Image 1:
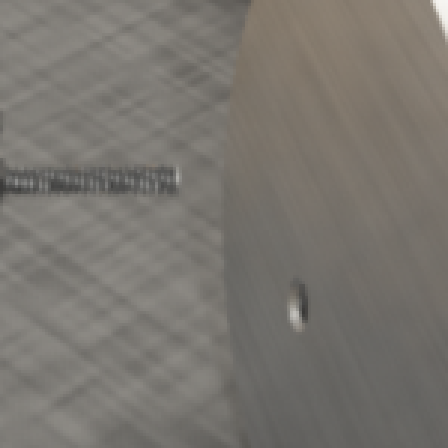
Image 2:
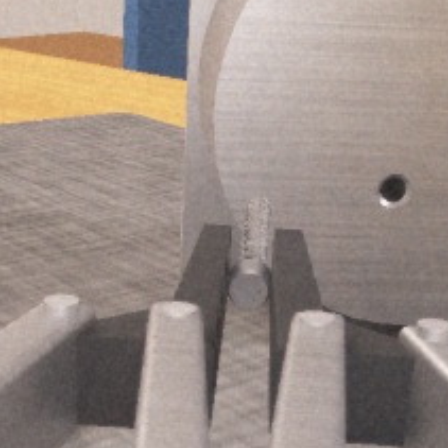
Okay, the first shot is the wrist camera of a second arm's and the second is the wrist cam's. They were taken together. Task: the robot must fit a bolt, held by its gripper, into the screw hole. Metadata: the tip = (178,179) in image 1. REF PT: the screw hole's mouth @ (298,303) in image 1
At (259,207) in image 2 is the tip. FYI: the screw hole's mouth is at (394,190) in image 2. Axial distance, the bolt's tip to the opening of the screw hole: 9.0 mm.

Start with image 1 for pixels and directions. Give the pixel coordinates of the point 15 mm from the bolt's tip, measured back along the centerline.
(79,181)

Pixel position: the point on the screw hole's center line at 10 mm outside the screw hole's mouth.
(230,306)

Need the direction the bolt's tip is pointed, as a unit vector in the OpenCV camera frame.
[1.00, 0.00, 0.08]

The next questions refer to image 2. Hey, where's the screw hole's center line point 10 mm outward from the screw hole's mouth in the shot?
(406,203)

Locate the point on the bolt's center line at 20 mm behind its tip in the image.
(253,248)

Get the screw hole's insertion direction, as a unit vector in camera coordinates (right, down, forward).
[-0.09, -0.41, 0.91]

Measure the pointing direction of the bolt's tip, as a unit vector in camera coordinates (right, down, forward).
[0.09, -0.51, 0.85]

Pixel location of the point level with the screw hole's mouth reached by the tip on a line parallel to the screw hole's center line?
(253,195)

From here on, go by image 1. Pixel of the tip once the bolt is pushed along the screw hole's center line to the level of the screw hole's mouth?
(235,178)

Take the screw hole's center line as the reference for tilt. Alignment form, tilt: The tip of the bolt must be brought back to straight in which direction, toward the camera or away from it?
The tip must be brought back 12° away from the camera.

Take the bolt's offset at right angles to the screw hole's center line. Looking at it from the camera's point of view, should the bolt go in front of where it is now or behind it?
front

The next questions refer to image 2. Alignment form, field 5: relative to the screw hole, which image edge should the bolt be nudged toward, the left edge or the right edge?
Right edge
